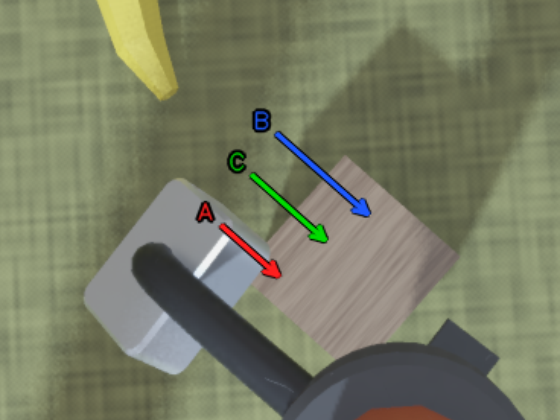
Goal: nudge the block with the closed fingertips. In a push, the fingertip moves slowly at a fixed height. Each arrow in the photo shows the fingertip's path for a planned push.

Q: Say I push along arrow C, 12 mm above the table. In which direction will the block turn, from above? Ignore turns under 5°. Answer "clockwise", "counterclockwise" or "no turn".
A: no turn
